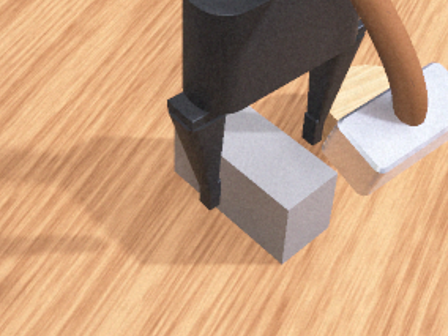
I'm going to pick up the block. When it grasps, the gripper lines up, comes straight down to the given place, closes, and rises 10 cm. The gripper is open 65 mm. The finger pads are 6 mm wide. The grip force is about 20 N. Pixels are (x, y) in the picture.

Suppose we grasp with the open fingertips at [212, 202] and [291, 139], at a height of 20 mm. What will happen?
It's held firmly, and lifts cleanly.
